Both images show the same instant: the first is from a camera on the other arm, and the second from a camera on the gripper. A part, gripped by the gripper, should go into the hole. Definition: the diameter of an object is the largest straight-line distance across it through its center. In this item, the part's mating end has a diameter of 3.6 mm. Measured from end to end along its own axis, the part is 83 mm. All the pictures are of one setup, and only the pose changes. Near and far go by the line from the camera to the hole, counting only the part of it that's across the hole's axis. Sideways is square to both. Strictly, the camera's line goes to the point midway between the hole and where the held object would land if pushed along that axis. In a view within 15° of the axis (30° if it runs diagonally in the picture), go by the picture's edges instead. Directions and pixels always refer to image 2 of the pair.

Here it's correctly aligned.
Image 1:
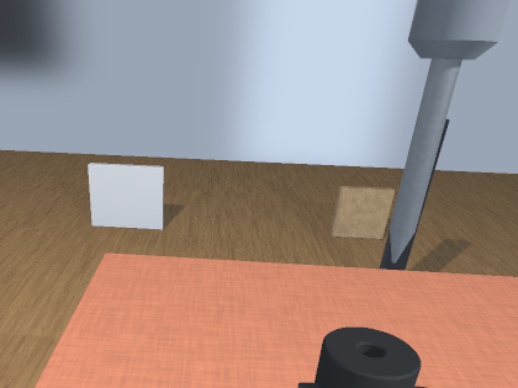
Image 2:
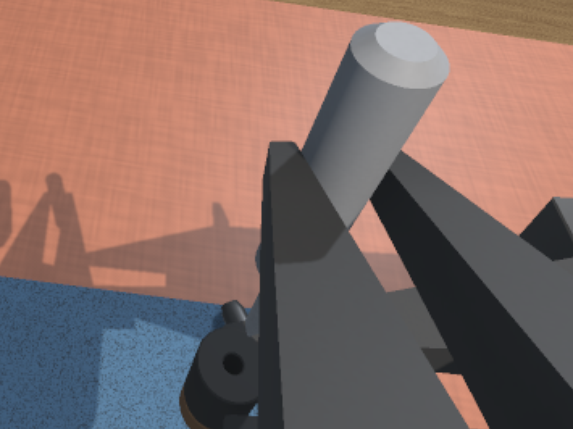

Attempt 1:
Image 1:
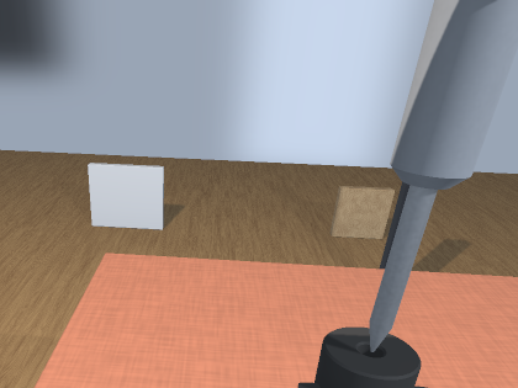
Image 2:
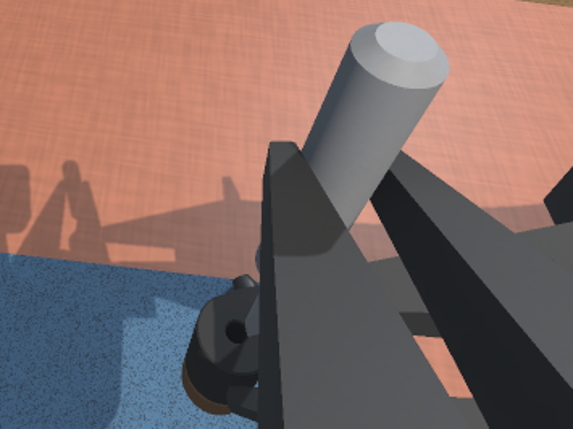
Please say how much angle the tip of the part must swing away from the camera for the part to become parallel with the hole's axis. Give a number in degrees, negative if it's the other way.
2

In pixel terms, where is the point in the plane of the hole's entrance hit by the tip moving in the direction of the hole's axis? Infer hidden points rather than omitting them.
(247, 337)

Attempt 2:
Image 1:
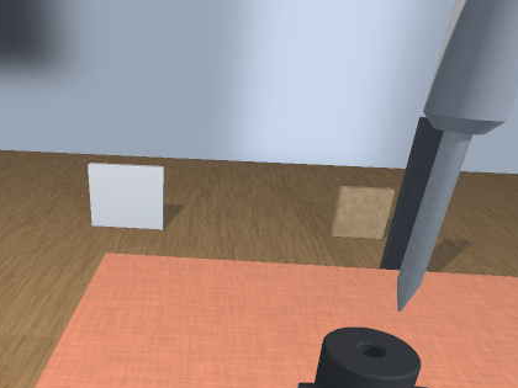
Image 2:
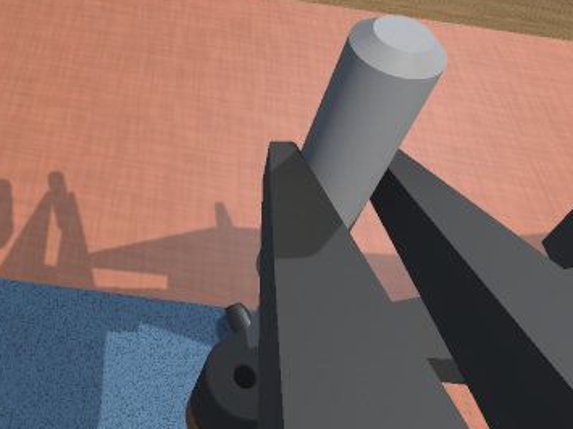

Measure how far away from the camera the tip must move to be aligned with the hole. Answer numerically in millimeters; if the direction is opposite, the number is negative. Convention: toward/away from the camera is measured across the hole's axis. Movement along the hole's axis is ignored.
-2.5

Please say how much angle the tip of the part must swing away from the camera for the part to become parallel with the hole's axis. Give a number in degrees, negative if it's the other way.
2

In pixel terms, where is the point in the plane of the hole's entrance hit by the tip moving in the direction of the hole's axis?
(242, 360)

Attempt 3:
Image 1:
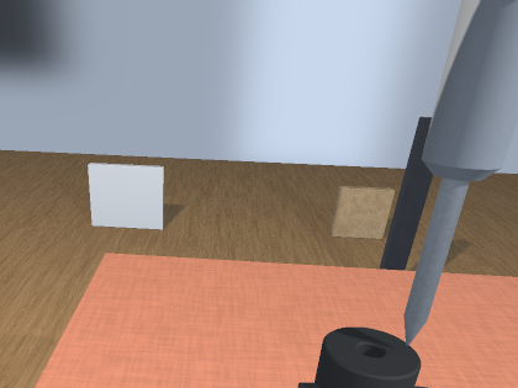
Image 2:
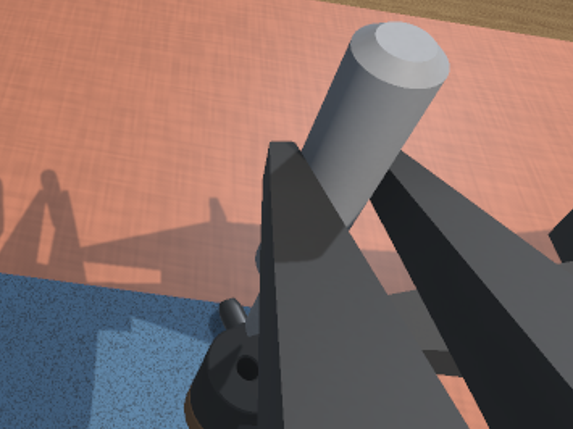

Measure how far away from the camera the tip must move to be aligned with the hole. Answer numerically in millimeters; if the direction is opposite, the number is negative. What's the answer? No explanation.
-5.1

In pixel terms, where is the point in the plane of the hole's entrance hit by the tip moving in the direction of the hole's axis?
(246, 338)
